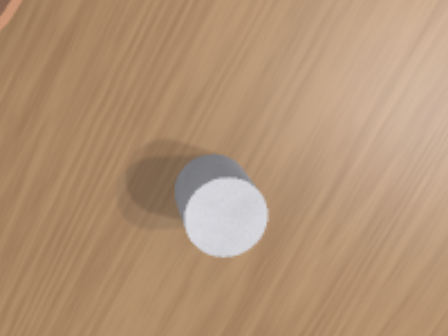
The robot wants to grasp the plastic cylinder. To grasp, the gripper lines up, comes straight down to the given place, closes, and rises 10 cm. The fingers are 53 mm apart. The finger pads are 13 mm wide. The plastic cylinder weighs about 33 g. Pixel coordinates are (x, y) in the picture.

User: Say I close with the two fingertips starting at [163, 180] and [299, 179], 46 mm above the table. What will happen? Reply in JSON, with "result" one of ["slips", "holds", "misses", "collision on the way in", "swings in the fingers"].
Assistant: {"result": "misses"}
